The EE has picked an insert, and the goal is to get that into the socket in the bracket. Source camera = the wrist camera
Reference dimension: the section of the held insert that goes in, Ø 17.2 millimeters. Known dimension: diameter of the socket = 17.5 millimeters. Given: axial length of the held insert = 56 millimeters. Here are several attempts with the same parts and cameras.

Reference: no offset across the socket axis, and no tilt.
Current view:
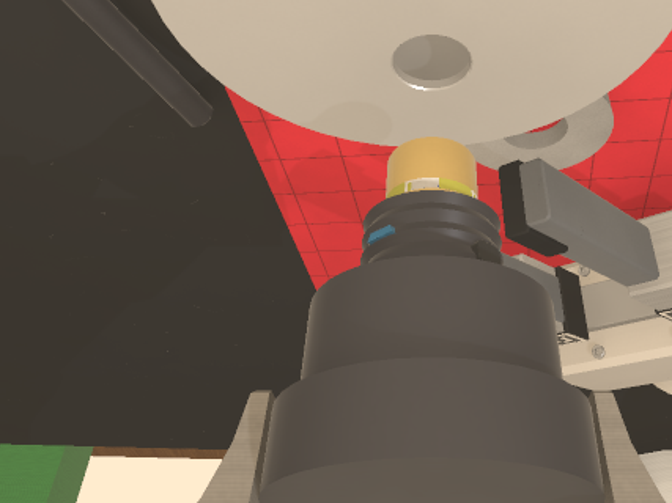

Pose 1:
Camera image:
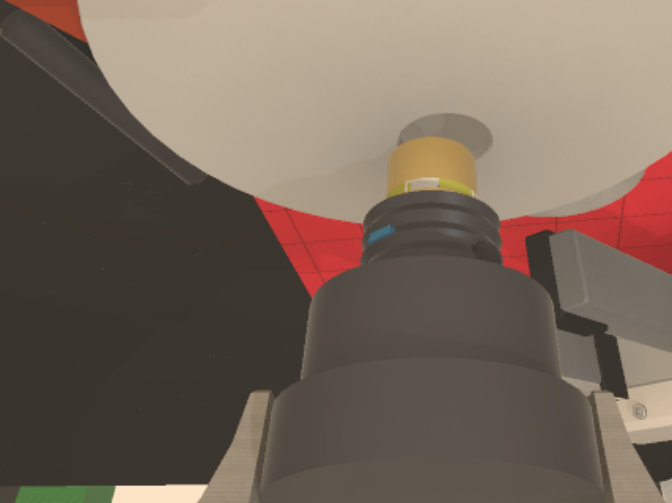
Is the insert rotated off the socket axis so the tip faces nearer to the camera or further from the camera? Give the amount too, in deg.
0.3 degrees further
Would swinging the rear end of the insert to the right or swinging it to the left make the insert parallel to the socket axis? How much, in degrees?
1.0 degrees right
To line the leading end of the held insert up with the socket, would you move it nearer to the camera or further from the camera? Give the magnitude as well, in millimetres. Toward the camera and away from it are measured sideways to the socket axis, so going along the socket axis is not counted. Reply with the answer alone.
5 mm nearer

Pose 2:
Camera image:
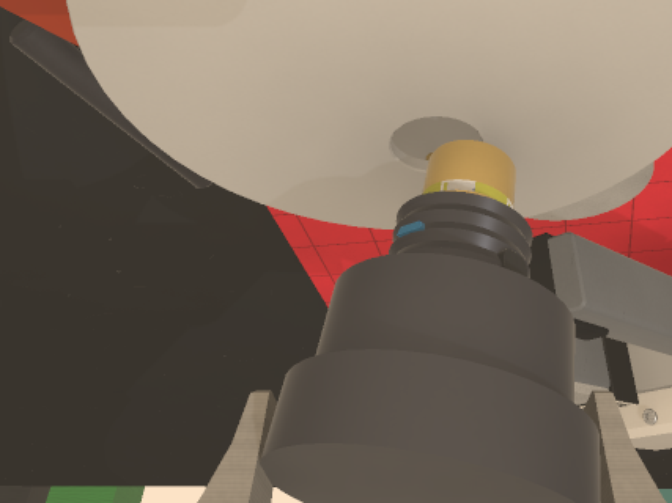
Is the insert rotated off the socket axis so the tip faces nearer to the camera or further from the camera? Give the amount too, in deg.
1.0 degrees further
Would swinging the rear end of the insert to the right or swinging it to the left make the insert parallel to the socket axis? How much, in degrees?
9.0 degrees right
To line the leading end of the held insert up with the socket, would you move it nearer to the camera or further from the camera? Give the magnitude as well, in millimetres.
5 mm nearer

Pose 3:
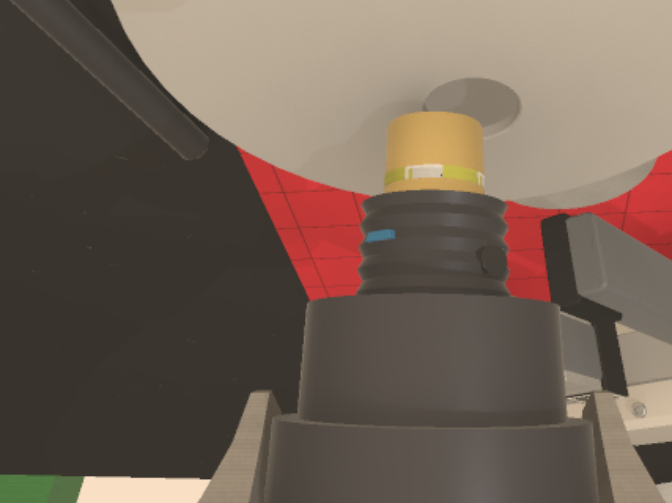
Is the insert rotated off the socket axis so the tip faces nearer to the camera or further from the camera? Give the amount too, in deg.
19.1 degrees nearer
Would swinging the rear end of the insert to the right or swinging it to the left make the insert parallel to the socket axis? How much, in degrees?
1.4 degrees right
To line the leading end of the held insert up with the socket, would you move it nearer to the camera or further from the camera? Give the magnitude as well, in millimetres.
1 mm further
